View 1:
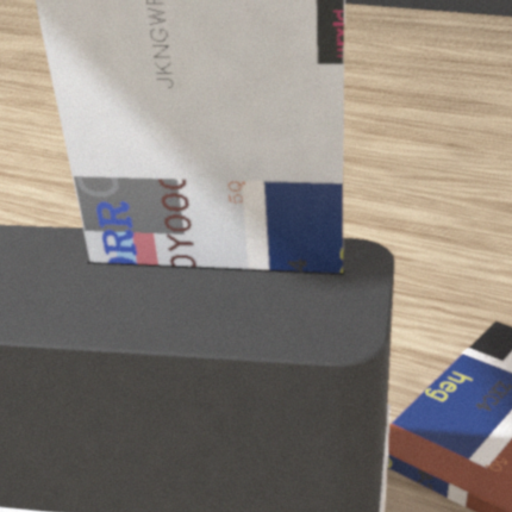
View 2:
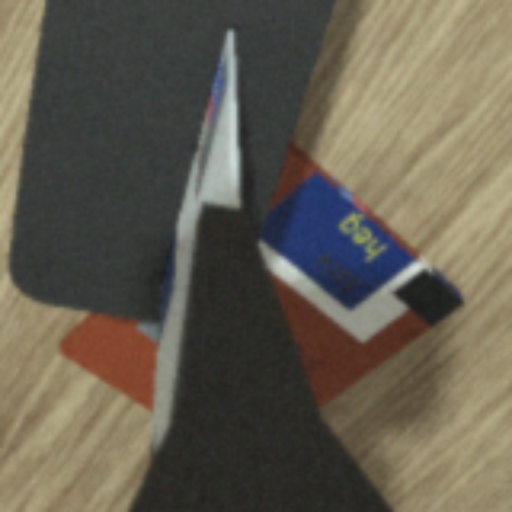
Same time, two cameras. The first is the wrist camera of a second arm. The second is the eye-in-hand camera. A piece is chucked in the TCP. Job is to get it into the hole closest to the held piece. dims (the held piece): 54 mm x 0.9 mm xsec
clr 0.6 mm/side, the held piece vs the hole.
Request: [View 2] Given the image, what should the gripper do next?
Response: It's lined up and straight, so push it straight in.
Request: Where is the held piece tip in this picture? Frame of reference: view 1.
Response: (213, 266)
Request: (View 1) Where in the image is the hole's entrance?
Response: (213, 266)
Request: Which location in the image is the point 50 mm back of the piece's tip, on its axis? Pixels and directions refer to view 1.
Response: (187, 18)
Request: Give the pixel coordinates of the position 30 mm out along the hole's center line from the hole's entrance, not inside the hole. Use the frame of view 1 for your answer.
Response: (199, 129)
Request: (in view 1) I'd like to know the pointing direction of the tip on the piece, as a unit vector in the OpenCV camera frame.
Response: [0.05, 0.79, 0.61]
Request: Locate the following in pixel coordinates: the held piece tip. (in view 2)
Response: (194, 167)
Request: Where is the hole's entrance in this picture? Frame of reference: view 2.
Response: (195, 165)
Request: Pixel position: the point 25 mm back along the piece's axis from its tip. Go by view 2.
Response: (191, 247)
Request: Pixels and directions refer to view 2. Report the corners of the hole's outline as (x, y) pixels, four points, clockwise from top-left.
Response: (226, 26), (238, 29), (170, 285), (160, 283)
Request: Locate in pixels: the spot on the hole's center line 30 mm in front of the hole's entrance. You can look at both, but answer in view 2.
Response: (194, 265)
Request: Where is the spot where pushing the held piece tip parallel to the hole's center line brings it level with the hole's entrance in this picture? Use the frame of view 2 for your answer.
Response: (194, 166)
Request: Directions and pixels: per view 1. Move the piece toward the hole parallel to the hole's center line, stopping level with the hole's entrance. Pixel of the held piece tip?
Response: (213, 267)
